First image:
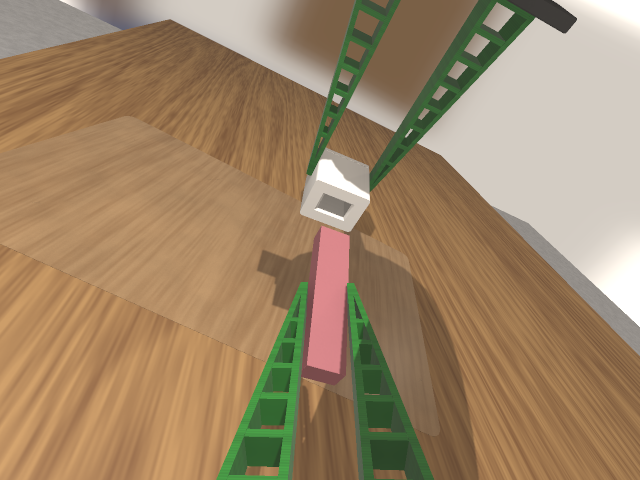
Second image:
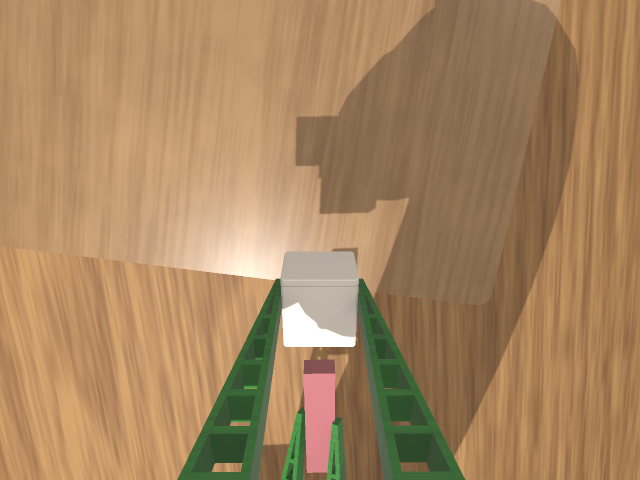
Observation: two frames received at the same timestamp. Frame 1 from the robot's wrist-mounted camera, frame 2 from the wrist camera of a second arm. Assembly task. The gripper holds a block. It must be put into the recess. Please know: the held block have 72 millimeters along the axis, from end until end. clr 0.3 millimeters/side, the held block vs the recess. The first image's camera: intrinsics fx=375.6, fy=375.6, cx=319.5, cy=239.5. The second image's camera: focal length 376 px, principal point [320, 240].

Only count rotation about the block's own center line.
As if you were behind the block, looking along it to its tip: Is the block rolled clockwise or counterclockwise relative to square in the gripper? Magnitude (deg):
23° clockwise
